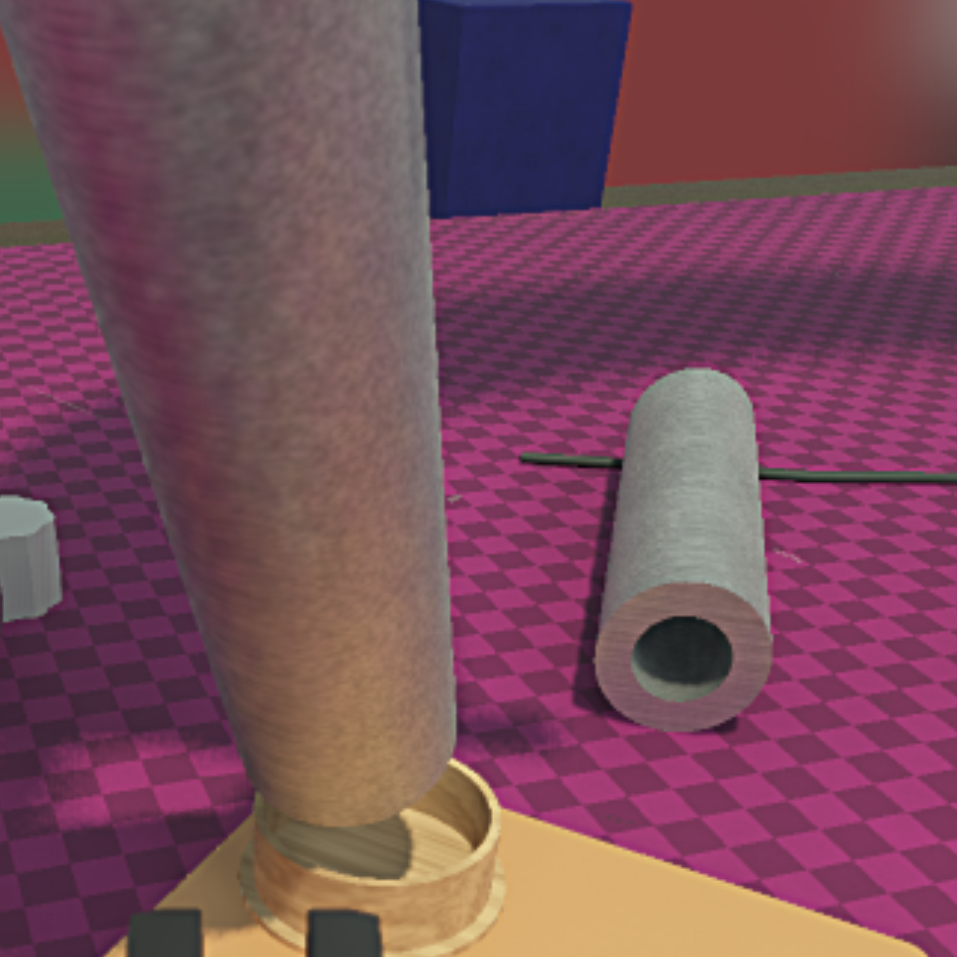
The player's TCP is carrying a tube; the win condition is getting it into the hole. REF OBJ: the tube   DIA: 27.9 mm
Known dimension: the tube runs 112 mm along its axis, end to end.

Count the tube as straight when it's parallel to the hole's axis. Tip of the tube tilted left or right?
Right
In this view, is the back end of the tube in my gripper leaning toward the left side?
Yes
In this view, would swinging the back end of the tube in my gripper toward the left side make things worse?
Yes
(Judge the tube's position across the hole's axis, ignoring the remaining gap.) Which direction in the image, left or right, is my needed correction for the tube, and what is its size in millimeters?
Right, 4.7 mm
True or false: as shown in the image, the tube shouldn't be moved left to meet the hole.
True
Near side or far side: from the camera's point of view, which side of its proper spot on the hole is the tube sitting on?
Near side
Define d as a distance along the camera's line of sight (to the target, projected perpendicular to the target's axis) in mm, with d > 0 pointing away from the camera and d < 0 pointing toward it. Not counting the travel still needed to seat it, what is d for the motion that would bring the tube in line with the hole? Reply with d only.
2.7
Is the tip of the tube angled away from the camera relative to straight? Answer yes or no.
yes
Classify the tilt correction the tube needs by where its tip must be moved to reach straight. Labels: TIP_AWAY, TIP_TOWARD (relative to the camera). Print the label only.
TIP_TOWARD
